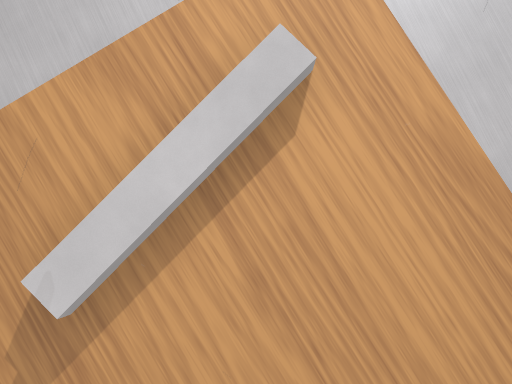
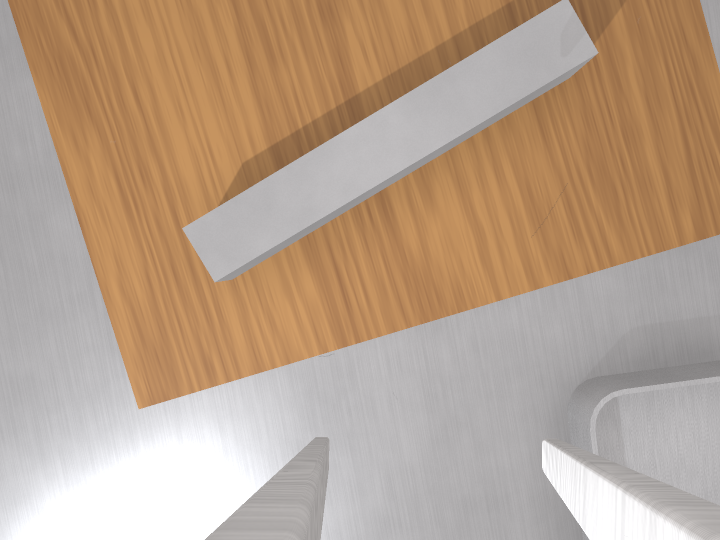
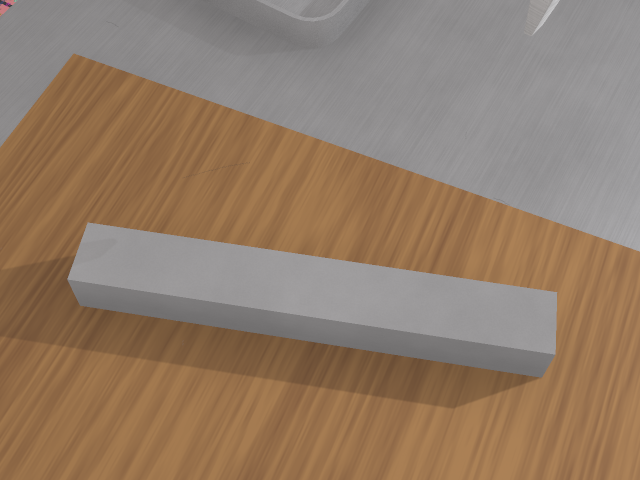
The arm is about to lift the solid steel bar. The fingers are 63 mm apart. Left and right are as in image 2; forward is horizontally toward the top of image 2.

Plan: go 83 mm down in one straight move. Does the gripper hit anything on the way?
No.
